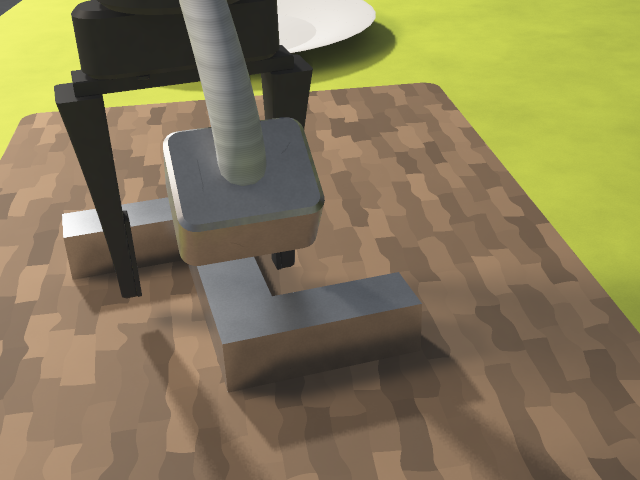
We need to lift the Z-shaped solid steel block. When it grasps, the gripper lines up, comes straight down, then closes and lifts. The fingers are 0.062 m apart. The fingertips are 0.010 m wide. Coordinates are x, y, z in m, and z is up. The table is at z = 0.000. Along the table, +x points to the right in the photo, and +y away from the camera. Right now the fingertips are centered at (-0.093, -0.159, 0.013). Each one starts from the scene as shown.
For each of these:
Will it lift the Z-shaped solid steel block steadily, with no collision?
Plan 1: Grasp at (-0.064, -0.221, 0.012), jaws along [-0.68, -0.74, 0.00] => No.
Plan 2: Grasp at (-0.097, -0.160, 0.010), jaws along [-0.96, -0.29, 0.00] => Yes.
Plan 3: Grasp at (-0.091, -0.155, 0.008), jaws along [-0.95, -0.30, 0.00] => Yes.
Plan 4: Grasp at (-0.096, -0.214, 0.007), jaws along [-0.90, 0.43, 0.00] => No.
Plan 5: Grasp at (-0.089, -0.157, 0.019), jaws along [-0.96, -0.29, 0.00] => Yes.
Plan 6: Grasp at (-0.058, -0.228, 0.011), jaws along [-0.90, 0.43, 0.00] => No.
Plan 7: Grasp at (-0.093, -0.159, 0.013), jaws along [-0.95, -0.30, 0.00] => Yes.
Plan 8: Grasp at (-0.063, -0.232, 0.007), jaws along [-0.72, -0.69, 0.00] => No.
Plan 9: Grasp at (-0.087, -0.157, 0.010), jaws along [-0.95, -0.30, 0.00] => Yes.
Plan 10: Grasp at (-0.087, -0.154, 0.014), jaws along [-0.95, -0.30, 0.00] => Yes.
